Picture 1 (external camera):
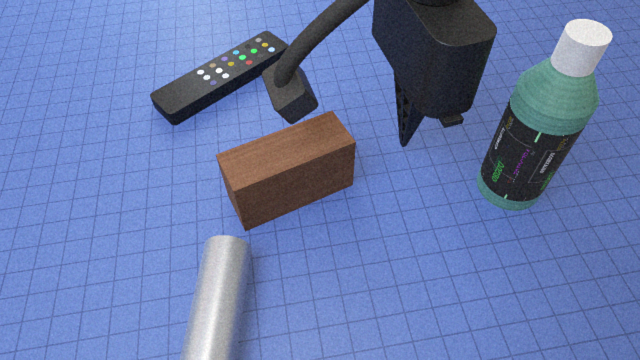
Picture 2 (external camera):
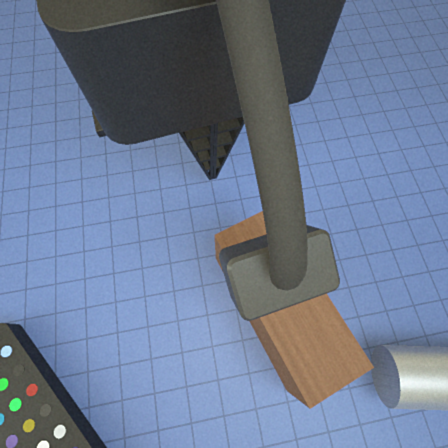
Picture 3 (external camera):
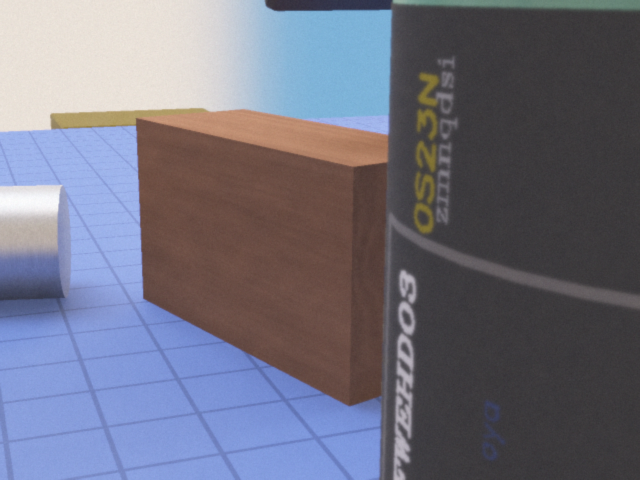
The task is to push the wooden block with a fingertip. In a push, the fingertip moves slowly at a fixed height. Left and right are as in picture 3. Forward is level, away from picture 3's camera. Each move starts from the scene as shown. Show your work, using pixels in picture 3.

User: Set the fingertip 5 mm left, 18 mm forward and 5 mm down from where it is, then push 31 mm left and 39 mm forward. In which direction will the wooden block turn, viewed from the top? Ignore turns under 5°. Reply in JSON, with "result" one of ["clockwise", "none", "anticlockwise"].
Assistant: Center of mass: (288, 233)
Path: (542, 422) to (393, 357)
Looking along the push, its line passes 1 mm left of the center of mass.
That leaves almost no lever to turn it.
Answer: {"result": "none"}

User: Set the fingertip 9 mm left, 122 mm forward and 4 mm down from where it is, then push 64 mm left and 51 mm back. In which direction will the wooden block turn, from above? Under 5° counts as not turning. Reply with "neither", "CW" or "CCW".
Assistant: Center of mass: (288, 233)
Path: (459, 281) to (255, 333)
Looking along the push, its line passes 13 mm left of the center of mass.
Pushing on the left turns it clockwise.
Answer: CW
